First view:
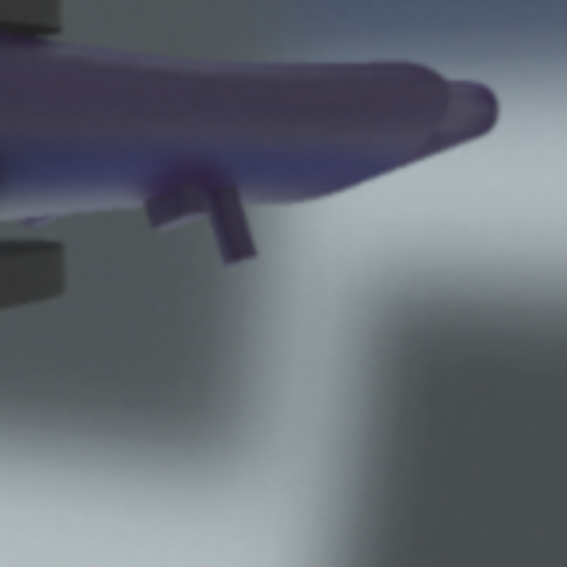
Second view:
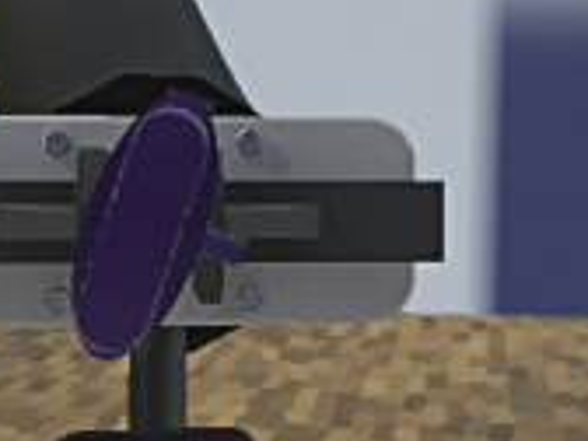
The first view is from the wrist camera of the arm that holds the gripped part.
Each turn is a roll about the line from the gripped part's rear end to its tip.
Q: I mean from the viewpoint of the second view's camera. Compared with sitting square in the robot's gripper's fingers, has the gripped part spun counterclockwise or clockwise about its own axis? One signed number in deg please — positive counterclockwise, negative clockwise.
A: -19
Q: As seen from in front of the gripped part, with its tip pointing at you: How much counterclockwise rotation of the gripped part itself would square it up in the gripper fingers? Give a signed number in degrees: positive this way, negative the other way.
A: 19
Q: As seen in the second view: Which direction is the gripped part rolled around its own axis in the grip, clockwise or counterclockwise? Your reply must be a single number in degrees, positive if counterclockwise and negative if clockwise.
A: -19
